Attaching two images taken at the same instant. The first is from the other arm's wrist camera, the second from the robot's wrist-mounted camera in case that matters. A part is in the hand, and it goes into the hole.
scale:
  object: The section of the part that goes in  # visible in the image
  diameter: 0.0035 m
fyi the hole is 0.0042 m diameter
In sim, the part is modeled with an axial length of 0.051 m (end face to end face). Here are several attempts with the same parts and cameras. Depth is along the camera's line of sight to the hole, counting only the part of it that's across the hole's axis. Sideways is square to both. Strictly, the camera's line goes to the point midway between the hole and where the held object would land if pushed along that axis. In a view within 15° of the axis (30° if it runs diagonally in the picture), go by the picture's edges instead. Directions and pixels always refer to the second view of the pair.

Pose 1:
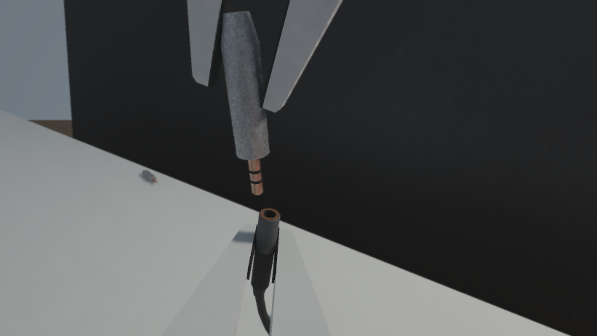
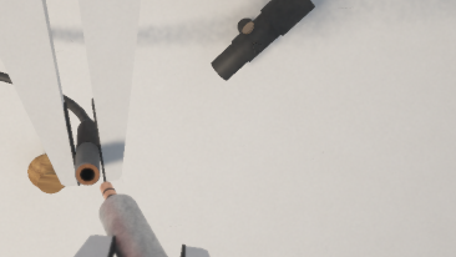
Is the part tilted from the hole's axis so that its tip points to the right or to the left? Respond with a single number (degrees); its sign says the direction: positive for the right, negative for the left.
-11

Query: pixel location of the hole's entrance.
[87, 174]

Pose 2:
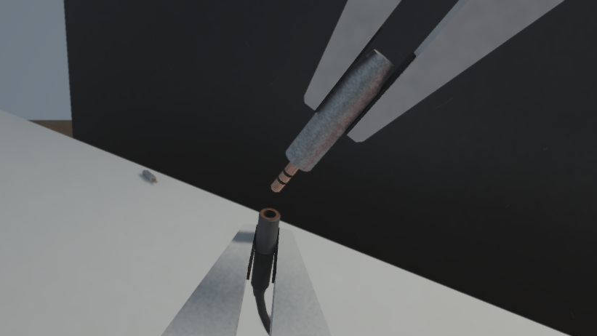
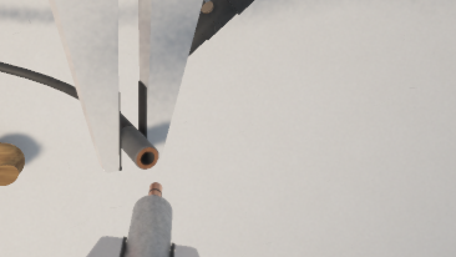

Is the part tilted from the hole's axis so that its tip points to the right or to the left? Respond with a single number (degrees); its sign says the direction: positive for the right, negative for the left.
19

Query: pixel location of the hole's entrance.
[147, 158]

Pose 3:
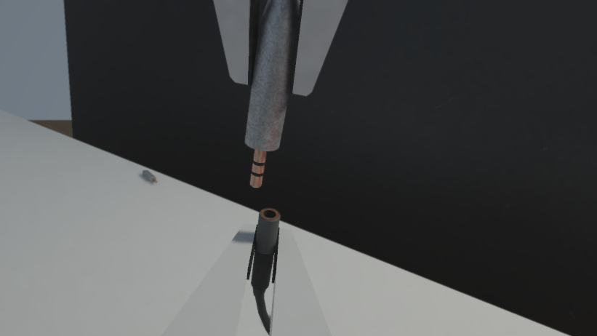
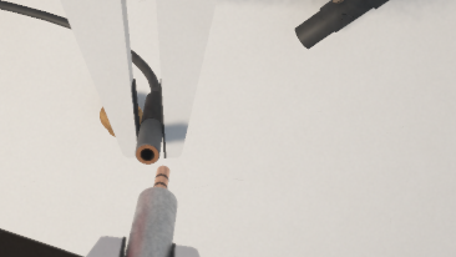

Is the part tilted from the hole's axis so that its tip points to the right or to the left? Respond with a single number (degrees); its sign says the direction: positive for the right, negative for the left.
2

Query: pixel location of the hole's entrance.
[147, 154]

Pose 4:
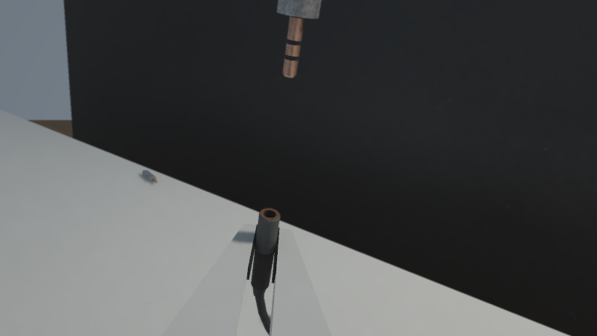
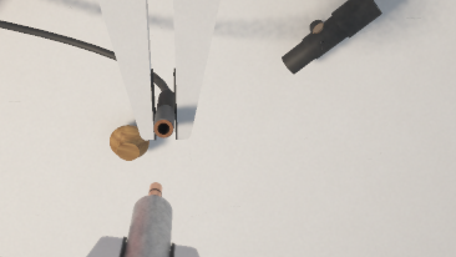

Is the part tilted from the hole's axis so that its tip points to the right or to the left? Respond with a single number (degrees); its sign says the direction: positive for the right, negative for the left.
0

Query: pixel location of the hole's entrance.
[163, 128]
